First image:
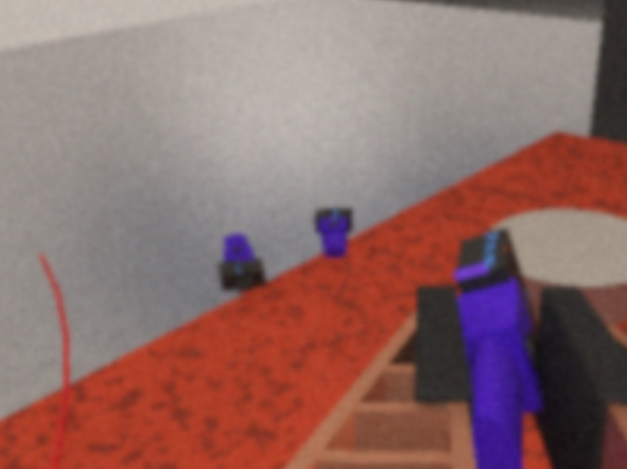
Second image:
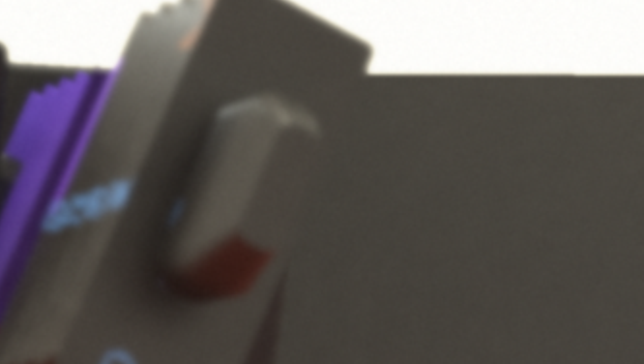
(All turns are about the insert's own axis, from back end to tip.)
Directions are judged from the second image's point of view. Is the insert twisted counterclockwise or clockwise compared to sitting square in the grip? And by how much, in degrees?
Clockwise, 20 degrees
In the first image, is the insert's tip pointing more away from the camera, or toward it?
Away
